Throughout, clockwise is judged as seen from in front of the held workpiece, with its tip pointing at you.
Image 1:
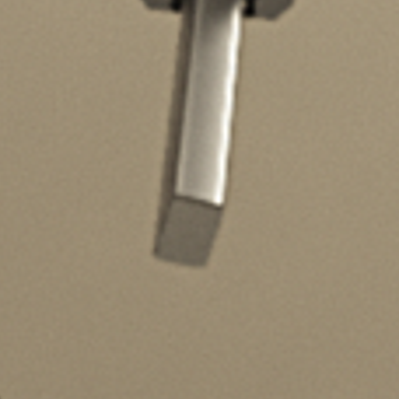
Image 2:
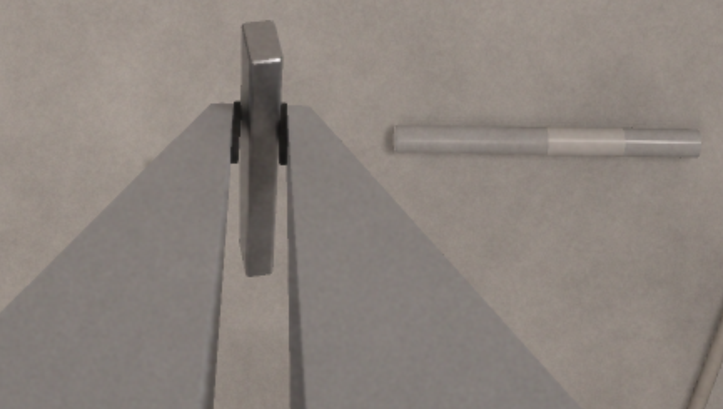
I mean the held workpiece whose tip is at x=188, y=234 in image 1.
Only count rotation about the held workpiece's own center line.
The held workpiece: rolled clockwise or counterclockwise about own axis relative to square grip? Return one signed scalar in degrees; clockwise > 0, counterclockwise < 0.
11
